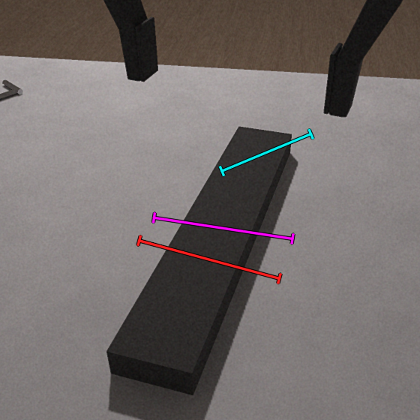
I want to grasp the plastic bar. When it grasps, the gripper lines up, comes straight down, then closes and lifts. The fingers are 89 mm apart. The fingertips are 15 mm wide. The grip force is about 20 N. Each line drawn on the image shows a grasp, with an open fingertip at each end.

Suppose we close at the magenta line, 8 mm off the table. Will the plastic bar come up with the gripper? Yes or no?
Yes
